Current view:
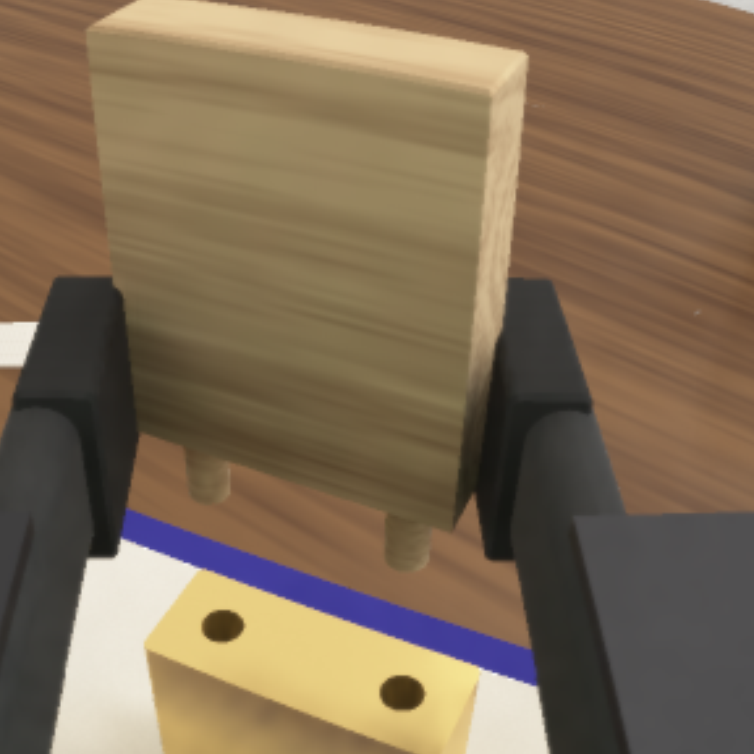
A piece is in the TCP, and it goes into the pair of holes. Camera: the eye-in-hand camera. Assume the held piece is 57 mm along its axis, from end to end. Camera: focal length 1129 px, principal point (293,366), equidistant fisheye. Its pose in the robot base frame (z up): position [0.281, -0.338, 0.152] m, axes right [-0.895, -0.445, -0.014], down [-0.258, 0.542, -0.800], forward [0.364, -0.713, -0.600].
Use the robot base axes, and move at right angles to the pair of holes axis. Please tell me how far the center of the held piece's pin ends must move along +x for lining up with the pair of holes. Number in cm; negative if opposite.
-0.18

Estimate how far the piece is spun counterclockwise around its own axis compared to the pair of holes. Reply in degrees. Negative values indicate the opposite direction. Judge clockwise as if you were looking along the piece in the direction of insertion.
0

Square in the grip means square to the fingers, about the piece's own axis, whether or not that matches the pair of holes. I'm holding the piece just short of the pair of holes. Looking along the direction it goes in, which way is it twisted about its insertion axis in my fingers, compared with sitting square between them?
Clockwise

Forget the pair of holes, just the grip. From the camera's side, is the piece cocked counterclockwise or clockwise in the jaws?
clockwise

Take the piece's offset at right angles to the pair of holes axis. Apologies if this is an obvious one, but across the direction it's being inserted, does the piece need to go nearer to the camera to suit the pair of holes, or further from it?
nearer

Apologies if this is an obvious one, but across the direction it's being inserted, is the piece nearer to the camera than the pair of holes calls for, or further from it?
further

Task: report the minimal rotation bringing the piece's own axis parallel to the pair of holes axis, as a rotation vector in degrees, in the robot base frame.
[0, 0, 0]

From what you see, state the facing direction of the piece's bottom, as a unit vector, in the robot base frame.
[0.00, 0.00, -1.00]

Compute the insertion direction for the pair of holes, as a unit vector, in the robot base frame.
[0.00, 0.00, -1.00]

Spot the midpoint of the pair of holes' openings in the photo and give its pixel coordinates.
(310,659)

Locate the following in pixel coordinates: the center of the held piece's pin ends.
(304,526)

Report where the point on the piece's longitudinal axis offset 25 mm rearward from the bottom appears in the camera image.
(302,344)

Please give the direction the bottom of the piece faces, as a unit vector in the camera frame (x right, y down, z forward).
[0.01, 0.80, 0.60]

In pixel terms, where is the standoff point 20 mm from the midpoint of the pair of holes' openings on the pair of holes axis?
(309,546)

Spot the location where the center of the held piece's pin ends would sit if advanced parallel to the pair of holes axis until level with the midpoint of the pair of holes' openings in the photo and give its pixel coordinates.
(305,639)
